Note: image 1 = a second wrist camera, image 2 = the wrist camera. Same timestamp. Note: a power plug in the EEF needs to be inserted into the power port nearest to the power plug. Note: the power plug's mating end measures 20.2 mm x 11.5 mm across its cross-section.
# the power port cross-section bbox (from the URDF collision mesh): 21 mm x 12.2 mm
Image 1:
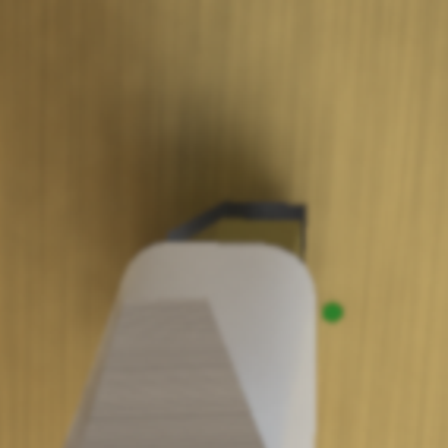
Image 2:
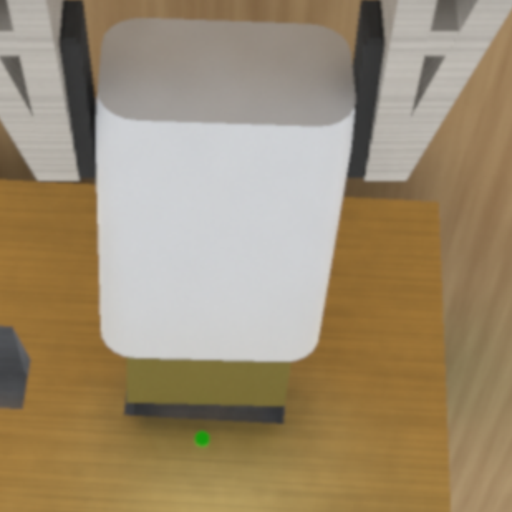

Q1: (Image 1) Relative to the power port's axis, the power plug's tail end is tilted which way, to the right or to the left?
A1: Left
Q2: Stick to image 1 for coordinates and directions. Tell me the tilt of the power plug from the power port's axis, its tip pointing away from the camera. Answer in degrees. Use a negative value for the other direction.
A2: 3
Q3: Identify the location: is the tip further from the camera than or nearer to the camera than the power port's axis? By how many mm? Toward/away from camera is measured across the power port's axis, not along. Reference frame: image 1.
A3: 0.1 mm further
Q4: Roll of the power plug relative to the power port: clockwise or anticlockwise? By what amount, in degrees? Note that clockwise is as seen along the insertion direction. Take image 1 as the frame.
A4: 3 deg anticlockwise
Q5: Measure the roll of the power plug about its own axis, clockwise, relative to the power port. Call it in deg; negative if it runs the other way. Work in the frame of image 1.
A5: -3
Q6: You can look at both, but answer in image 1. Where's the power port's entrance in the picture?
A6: (233, 308)
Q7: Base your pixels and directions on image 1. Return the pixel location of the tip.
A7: (236, 325)
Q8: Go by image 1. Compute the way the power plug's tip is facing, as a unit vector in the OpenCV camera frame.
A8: [0.11, -0.50, 0.86]
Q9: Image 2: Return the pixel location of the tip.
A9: (205, 368)
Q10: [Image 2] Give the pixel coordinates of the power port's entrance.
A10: (206, 377)
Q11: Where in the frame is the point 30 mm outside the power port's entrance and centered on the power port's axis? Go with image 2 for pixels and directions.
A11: (204, 257)
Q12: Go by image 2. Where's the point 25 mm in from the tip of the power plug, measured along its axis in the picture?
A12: (214, 245)
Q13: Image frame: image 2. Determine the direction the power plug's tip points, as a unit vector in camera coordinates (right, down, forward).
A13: [-0.05, 0.68, 0.73]
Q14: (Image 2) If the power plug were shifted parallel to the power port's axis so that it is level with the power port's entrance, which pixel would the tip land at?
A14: (206, 379)
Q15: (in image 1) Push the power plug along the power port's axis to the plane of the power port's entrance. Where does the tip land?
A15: (235, 309)
